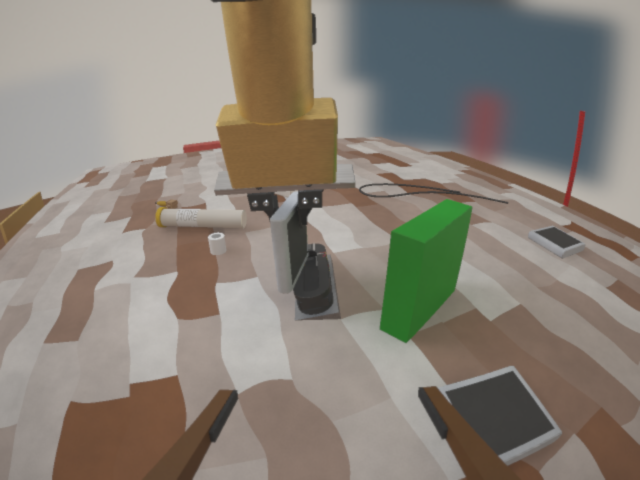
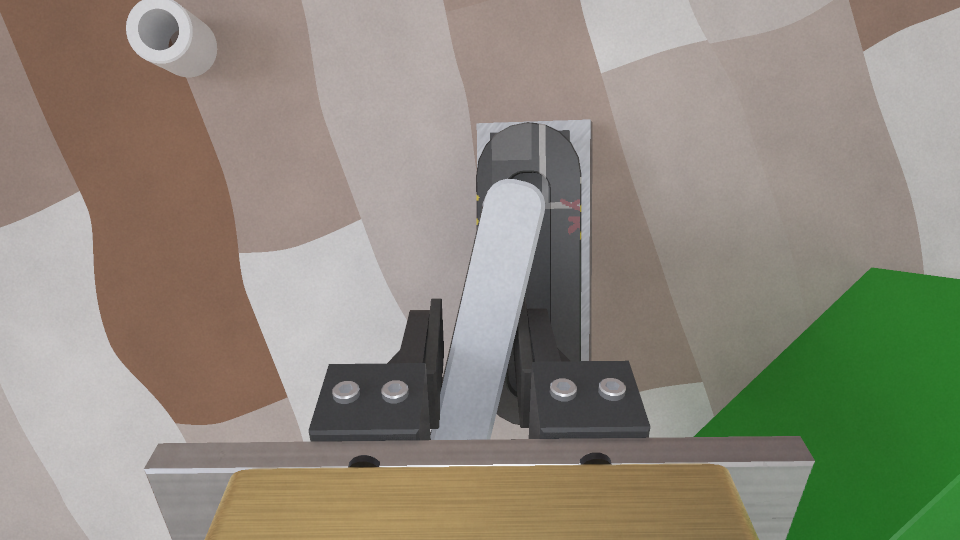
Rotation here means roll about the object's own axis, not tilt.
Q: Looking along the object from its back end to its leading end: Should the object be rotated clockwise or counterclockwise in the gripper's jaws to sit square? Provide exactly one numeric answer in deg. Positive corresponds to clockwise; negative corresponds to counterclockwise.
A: -14
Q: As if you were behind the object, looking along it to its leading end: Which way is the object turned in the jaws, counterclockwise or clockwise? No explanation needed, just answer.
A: Clockwise
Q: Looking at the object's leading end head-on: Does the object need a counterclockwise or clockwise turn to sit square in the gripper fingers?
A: Clockwise
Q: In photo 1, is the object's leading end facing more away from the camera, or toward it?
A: Away
